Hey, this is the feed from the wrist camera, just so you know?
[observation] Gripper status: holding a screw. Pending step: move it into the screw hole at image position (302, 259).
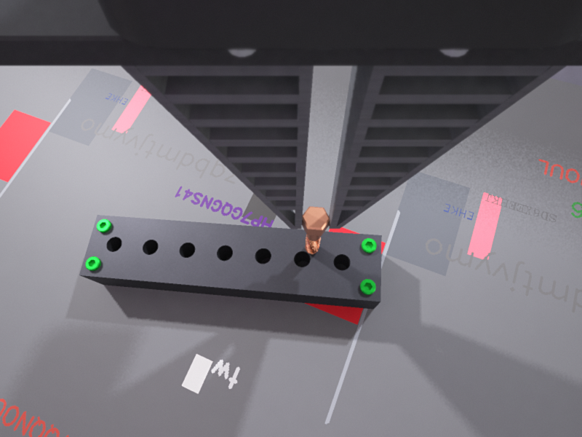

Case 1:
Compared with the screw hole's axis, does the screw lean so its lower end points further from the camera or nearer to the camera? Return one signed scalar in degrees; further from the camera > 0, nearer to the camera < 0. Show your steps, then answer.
Lower end at (311, 247)
20 mm back along its center line: (314, 228)
If it were straight, that would be at (311, 232)
The difference has a component of 4.2 px further from the camera
At about 2.43 px/mm, that's 4.2 / 2.43 = 1.7 mm
Its upper end leans asin(1.7 / 20) = 5° that way, so its lower end points nearer to the camera
Answer: -5
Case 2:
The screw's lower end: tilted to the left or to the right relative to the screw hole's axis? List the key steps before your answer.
Lower end at (311, 247)
20 mm back along its center line: (314, 228)
If it were straight, that would be at (311, 232)
The difference has a component of 3.6 px to the right
At about 2.58 px/mm, that's 3.6 / 2.58 = 1.4 mm
Its upper end leans asin(1.4 / 20) = 4° that way, so its lower end points to the left
Answer: left
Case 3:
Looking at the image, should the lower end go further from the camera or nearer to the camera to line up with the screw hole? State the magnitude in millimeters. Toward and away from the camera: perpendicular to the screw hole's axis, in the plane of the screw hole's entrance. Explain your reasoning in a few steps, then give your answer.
Lower end at (311, 247), screw hole at (302, 259)
Gap along the axis ≈ 1.3 mm
Pushed straight in, it lands at (312, 248)
Its miss has a component of 9.6 px further from the camera
Scale that way ≈ 2.21 px/mm
Offset = 9.6 / 2.21 = 4.3 mm
Answer: nearer, 4.3 mm
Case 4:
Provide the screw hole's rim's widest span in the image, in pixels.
17 px
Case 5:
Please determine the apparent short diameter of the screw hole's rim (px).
16 px
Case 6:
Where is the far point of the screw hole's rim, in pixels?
(301, 251)
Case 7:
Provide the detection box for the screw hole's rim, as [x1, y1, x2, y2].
[293, 251, 310, 267]
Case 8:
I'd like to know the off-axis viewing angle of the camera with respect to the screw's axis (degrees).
23°
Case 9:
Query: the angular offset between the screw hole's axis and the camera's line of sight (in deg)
16°
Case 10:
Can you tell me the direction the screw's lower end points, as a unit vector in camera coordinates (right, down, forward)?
[0.00, 0.45, 0.89]
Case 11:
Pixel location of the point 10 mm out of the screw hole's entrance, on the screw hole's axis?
(301, 252)
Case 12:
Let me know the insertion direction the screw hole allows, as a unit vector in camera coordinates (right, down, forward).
[0.06, 0.36, 0.93]
